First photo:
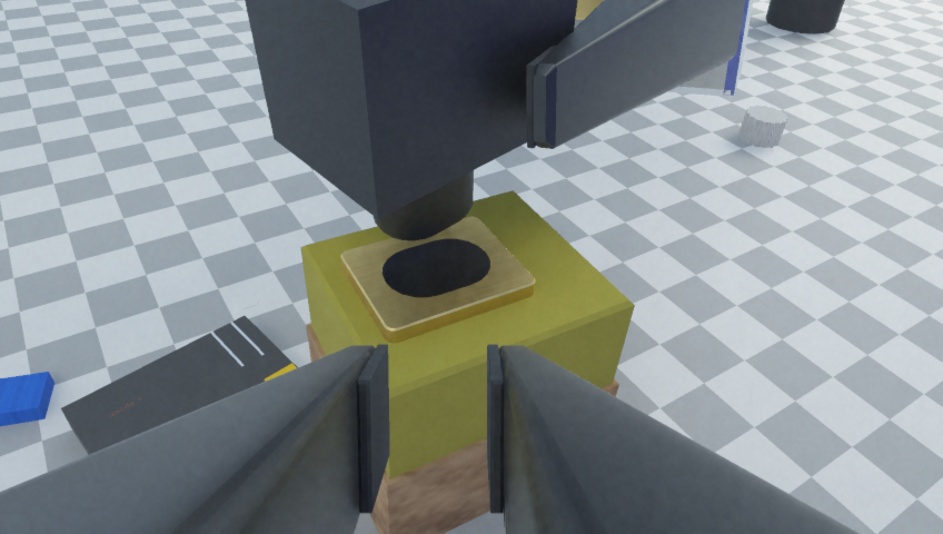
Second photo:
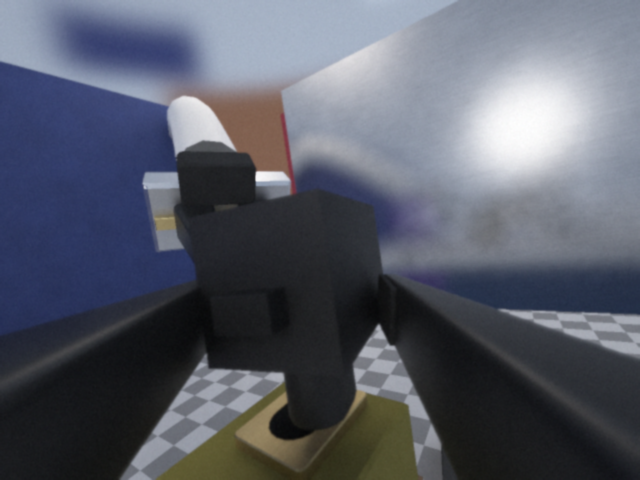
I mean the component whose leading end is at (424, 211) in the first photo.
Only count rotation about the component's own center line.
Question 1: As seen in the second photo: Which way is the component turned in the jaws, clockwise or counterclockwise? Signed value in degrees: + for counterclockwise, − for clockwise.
-23.5
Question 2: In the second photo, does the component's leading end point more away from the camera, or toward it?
Away
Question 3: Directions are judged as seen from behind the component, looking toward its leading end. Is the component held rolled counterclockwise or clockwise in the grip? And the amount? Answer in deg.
Clockwise, 23.5 deg
